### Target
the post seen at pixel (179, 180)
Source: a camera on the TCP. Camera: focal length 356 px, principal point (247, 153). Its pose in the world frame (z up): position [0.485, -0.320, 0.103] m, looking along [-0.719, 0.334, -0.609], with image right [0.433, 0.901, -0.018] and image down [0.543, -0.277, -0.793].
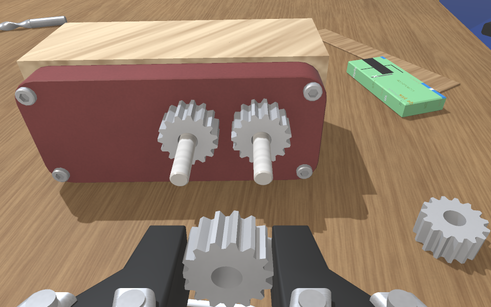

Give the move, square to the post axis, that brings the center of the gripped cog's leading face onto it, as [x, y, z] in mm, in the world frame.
[-7.2, -14.9, -0.1]
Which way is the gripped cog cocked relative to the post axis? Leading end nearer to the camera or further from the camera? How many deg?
8 deg further
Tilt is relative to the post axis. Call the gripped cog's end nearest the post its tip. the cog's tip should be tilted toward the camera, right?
yes
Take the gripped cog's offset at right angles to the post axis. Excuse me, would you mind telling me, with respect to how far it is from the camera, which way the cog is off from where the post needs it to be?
Too near the camera
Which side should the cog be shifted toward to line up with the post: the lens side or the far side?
the far side
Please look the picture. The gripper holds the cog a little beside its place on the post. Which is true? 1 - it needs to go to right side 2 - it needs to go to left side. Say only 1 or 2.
2
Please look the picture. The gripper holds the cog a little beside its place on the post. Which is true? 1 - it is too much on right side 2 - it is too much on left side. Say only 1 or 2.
1
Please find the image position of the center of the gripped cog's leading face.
(230, 243)
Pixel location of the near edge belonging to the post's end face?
(179, 173)
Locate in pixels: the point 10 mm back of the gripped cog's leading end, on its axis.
(227, 275)
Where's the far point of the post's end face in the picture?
(178, 186)
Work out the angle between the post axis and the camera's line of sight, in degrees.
43
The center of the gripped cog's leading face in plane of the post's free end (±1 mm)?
No
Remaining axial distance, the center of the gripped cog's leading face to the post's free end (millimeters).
24.2 mm
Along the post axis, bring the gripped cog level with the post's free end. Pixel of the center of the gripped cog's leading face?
(233, 179)
